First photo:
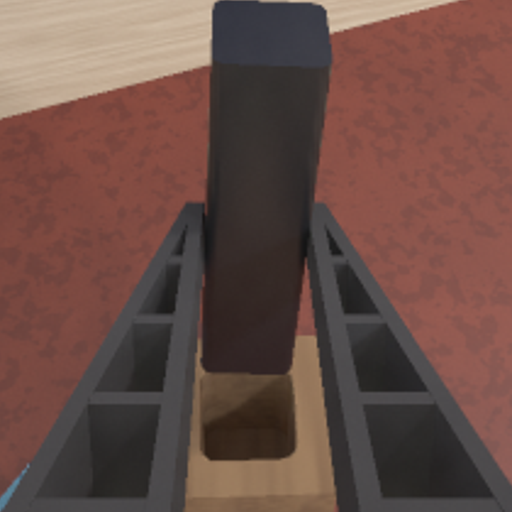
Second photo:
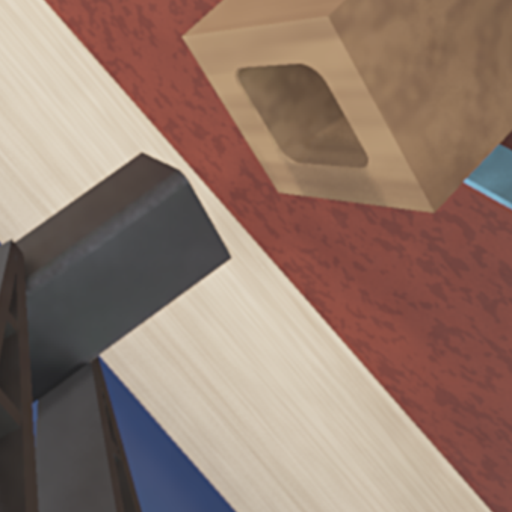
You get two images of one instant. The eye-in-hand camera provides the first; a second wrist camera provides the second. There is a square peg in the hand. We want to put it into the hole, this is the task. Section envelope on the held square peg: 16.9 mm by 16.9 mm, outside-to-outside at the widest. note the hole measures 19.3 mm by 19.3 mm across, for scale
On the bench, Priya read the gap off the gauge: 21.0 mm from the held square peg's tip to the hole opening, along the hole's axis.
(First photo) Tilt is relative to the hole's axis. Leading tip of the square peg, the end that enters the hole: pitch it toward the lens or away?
Away

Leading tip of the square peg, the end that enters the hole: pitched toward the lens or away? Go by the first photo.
Toward the lens

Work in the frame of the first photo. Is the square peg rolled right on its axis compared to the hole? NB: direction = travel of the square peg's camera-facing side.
no

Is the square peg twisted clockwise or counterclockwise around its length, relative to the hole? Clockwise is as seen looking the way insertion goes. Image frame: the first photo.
clockwise

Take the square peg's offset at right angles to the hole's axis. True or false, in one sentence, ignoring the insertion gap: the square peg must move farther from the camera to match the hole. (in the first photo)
False, it must not move farther from the camera.

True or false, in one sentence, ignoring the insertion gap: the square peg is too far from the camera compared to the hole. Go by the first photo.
True, it is too far from the camera.

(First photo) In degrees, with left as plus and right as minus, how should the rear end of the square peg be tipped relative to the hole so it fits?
+3.0°
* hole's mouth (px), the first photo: (246, 412)
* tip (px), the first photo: (246, 337)
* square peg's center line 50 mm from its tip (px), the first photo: (262, 129)
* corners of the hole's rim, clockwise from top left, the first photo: (199, 369), (291, 366), (297, 457), (199, 460)
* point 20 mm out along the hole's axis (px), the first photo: (246, 367)
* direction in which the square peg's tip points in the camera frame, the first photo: [-0.05, 0.77, 0.64]
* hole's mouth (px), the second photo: (299, 118)
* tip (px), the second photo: (184, 204)
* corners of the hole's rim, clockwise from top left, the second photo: (229, 69), (314, 63), (374, 170), (286, 163)
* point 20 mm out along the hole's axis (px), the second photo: (210, 203)
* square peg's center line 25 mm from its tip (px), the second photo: (51, 299)
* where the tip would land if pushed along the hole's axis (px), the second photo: (274, 117)
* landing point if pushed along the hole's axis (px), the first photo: (246, 386)

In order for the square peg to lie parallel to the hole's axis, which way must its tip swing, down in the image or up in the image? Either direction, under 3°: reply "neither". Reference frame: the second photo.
up
